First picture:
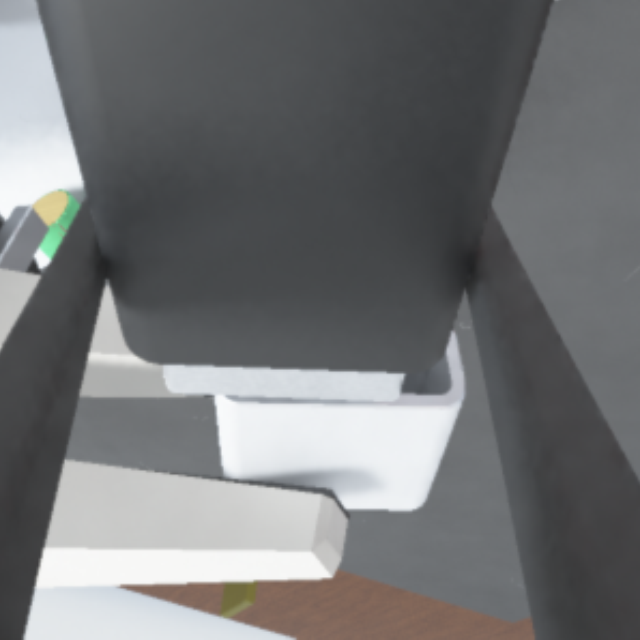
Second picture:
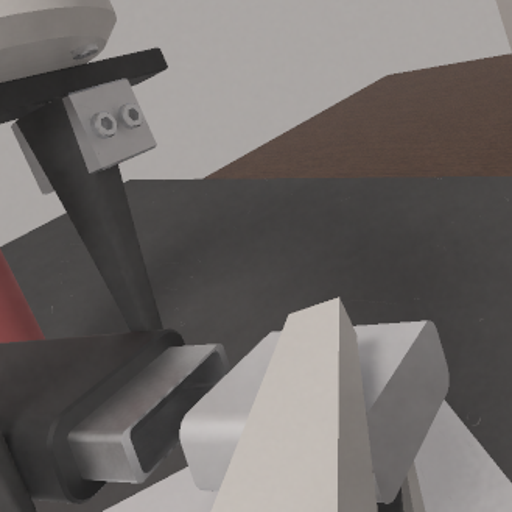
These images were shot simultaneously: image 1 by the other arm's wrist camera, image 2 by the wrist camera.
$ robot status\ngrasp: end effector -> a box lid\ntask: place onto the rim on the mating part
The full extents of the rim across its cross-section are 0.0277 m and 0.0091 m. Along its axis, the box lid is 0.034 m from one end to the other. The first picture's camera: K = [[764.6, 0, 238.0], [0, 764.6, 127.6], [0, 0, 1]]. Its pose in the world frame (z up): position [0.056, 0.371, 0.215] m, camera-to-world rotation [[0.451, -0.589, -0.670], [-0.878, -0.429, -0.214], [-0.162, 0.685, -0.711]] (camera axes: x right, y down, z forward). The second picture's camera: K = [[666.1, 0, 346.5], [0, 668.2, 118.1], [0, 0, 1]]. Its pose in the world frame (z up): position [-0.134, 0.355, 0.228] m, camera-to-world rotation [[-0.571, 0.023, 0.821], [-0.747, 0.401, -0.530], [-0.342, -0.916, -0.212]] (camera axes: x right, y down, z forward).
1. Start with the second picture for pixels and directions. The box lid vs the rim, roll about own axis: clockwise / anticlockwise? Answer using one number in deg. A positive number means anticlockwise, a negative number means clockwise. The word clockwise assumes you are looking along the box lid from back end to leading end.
-1
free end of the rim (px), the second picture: [184, 406]
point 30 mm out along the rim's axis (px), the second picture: [330, 405]
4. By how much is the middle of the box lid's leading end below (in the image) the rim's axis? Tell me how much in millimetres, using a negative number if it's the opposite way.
-0.5
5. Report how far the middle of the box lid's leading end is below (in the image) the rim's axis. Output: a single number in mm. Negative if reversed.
-0.5
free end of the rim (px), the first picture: [282, 362]
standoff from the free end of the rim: 6.1 mm
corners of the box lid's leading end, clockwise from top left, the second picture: [173, 424], [276, 325], [295, 386], [198, 500]
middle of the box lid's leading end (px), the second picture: [242, 403]
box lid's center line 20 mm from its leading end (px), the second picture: [336, 402]
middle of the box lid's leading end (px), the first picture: [337, 357]
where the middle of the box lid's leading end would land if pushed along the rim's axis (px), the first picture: [340, 332]
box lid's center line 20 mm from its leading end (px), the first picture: [329, 425]
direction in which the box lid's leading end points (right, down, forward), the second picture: [-0.86, 0.21, 0.46]
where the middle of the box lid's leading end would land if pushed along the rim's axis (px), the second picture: [215, 403]
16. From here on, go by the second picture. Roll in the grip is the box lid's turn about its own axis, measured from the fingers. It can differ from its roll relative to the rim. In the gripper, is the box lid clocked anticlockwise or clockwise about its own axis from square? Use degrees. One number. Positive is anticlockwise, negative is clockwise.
-13
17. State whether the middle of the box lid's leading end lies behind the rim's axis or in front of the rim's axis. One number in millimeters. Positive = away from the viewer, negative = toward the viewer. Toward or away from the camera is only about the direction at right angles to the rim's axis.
8.4
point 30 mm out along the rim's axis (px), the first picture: [280, 463]
